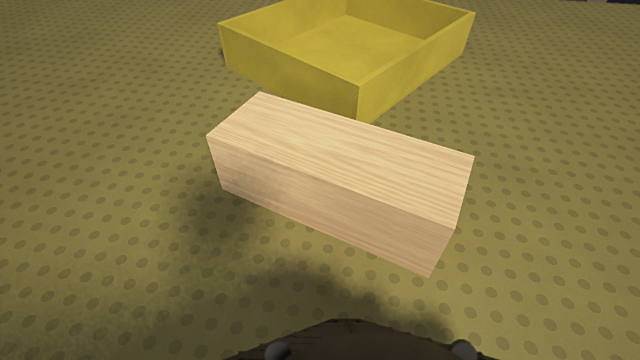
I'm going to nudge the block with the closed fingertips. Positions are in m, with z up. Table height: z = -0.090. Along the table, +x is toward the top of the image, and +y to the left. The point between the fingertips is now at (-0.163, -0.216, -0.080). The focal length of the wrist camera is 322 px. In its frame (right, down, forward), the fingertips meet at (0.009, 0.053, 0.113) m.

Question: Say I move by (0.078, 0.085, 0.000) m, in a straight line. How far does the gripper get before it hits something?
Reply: All the way
